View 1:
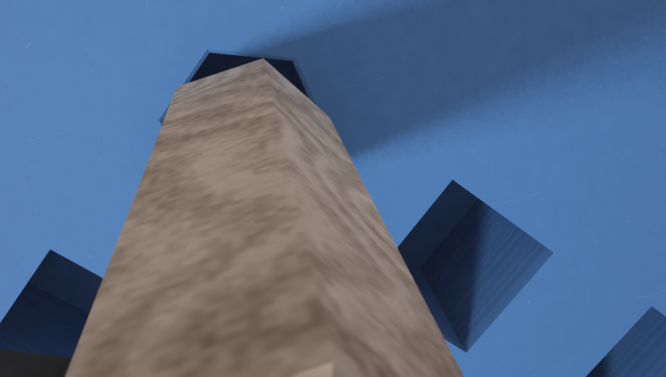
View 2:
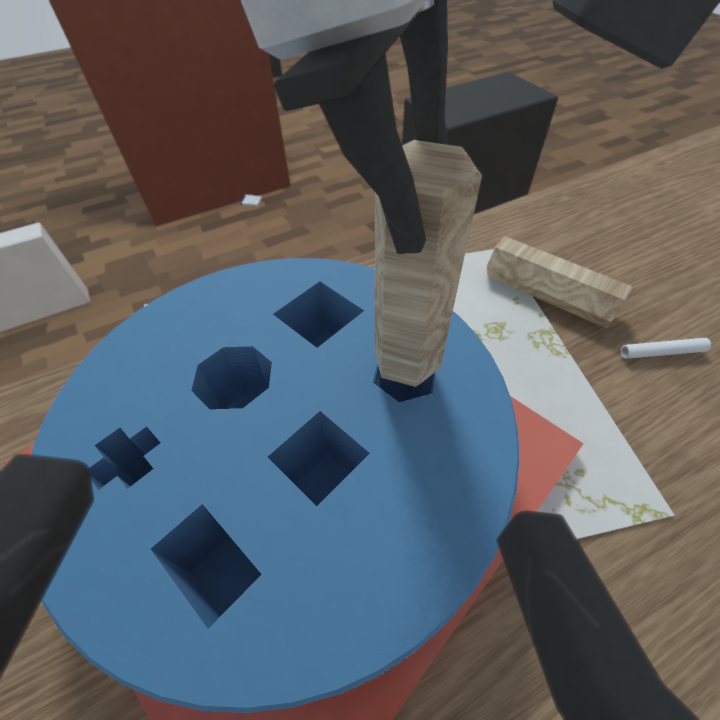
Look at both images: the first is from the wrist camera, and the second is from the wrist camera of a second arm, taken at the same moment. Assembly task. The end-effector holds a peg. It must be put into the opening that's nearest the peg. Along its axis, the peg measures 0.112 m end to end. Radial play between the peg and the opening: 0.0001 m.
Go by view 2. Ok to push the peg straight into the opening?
No. Turn the peg 24 degrees clockwise, as seen from its rear end. Then slide it straight in.
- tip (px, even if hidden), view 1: (246, 142)
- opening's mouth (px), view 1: (245, 127)
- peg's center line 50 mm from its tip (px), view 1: (251, 235)
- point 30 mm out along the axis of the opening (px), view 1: (248, 167)
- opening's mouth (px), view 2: (405, 374)
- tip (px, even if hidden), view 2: (406, 360)
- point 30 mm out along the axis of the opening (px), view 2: (408, 340)
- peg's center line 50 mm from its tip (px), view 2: (413, 294)
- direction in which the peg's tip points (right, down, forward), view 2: [0.02, 0.60, 0.80]
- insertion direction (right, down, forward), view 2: [0.02, 0.60, 0.80]
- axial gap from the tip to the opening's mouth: 12.9 mm
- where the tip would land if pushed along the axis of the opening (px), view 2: (405, 373)
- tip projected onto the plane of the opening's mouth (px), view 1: (245, 127)
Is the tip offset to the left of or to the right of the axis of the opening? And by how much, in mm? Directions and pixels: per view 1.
left, 0.1 mm
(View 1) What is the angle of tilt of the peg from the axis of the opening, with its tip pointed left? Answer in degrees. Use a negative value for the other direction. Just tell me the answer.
0
